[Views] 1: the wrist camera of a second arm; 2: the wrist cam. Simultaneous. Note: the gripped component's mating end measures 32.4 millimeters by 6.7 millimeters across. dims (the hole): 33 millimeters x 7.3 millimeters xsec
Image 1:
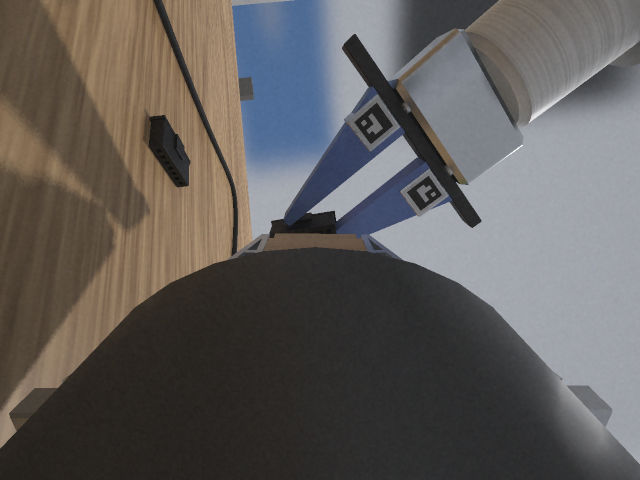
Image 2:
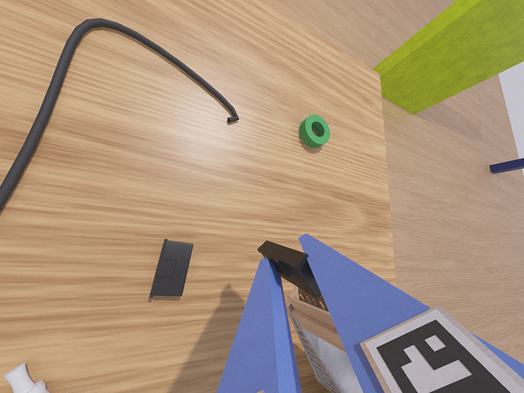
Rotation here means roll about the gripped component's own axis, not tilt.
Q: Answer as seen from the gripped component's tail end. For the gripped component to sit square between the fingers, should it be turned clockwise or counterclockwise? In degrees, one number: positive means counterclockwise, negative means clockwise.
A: -31

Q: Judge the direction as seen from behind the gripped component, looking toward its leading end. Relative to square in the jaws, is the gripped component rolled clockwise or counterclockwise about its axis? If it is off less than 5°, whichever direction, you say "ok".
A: counterclockwise

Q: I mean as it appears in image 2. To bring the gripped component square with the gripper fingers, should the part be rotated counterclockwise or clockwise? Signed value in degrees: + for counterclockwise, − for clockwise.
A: -31

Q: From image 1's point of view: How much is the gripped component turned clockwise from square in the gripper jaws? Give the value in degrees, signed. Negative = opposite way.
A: 31
